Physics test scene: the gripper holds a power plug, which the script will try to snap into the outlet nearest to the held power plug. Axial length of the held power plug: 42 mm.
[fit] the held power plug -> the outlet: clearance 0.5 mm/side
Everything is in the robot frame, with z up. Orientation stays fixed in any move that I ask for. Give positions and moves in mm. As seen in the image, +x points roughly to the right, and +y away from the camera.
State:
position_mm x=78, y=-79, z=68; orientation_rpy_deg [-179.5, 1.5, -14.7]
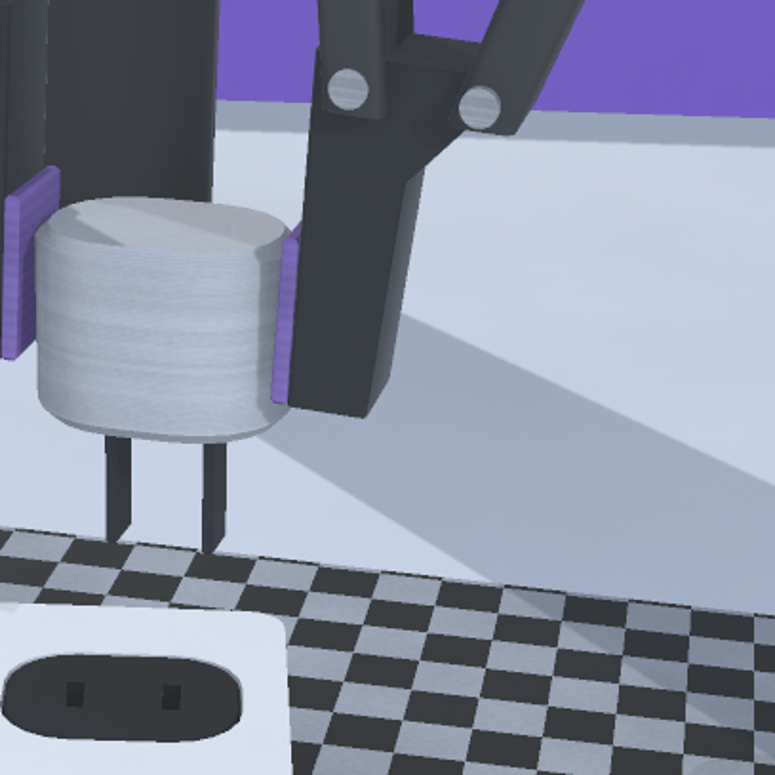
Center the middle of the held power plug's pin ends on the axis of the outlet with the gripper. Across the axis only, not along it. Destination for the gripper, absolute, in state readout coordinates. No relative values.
x=73, y=-81, z=68

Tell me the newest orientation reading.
[-179.5, 1.5, -14.7]

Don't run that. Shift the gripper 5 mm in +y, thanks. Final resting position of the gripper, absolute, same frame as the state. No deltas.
x=78, y=-74, z=68
